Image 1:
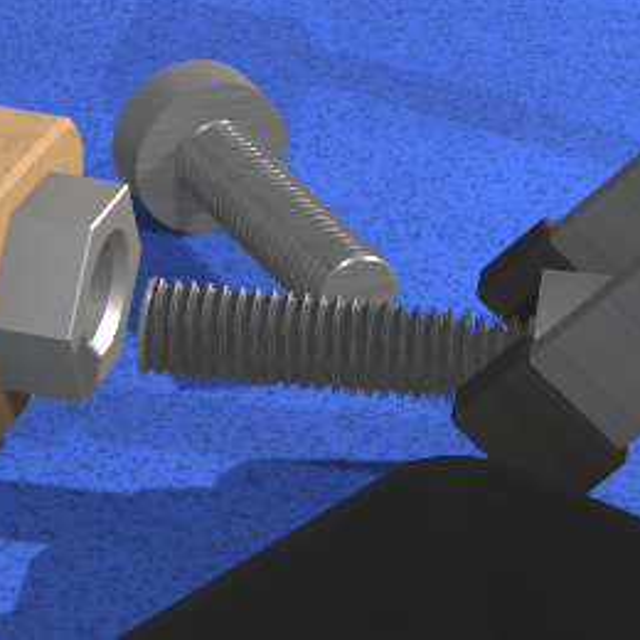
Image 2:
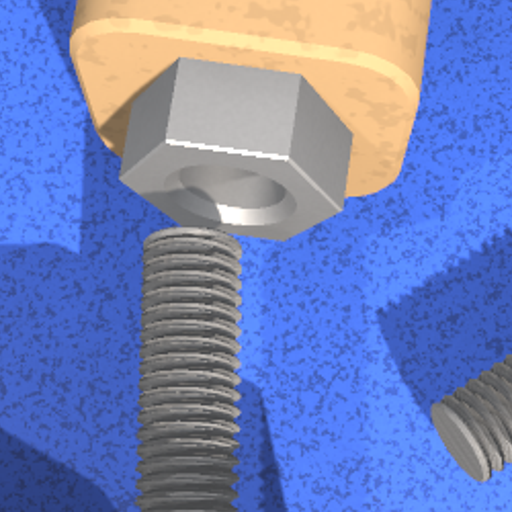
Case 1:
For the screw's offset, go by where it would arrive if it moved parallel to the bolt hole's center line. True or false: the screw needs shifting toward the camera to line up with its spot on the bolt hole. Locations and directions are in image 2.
True
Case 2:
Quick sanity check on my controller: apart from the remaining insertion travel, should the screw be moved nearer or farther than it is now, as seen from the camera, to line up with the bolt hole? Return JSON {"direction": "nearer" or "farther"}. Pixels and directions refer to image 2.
{"direction": "nearer"}
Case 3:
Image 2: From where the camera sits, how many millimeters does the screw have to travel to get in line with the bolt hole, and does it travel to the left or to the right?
4.6 mm, to the right
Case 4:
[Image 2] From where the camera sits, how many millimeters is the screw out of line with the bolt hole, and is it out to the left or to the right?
4.6 mm, to the left
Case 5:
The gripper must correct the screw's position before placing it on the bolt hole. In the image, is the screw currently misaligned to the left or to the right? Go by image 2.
To the left
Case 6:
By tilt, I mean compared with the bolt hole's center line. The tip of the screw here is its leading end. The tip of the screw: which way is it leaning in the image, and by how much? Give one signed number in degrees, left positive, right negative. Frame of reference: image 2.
8°
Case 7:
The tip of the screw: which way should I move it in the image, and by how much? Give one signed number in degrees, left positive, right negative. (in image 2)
-8°
